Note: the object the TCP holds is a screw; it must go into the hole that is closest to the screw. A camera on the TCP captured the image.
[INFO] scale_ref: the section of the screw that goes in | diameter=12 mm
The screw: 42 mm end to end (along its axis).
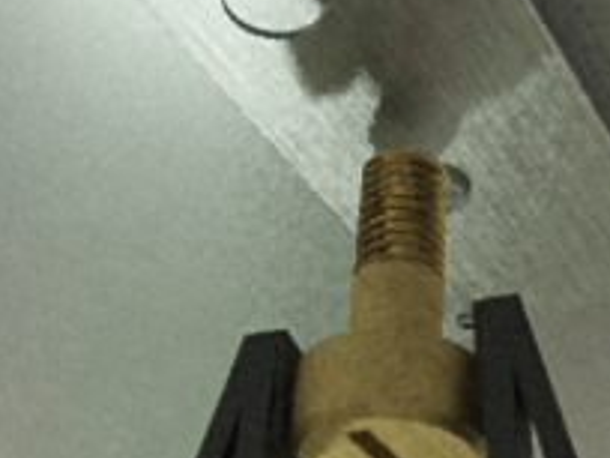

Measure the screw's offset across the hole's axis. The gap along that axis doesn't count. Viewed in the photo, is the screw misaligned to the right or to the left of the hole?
Left

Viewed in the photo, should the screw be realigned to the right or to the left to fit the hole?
Right

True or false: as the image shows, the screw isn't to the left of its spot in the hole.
False

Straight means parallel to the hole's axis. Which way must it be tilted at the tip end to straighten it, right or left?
left

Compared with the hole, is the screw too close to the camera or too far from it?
Too close
